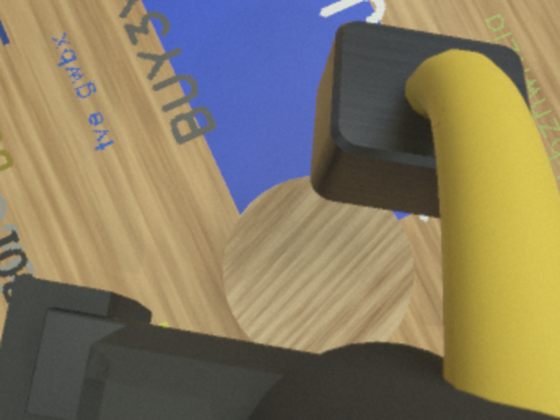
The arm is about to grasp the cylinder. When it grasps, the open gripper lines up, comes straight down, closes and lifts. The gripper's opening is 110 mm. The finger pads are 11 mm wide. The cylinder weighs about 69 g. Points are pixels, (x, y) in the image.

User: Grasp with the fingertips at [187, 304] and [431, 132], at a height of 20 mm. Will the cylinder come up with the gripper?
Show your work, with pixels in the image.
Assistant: Way in: clear.
The fingers overlap it by 16 mm from their tips.
Width at the pads: 60 mm
Once gripped, the pads press on it about 15° from head-on.
Weight: about 69 g
Center of mass: [311, 269], 16 mm horizontally from the middle of where it's gripped
The pads can hold that.
Answer: Yes
